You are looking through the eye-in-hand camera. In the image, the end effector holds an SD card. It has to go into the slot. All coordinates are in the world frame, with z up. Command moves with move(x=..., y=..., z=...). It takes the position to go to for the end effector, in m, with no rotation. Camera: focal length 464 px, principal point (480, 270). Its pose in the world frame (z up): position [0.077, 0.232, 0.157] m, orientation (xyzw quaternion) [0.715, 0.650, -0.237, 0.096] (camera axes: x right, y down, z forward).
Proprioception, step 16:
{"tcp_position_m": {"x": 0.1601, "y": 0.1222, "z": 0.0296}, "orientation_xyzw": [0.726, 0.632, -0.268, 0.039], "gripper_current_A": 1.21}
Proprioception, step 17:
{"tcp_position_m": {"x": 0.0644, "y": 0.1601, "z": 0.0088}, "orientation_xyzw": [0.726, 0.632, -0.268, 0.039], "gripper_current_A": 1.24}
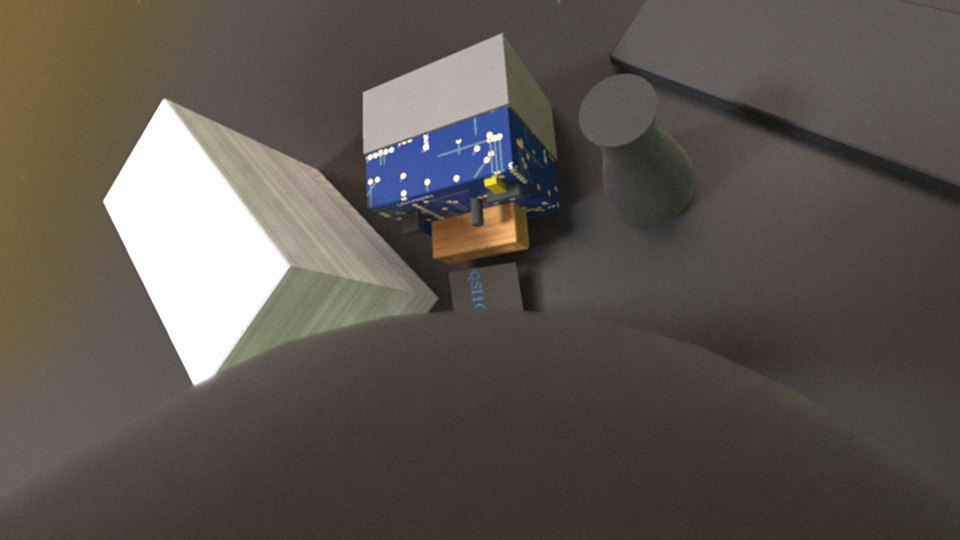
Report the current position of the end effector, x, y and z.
{"x": 0.0644, "y": 0.1601, "z": 0.0088}
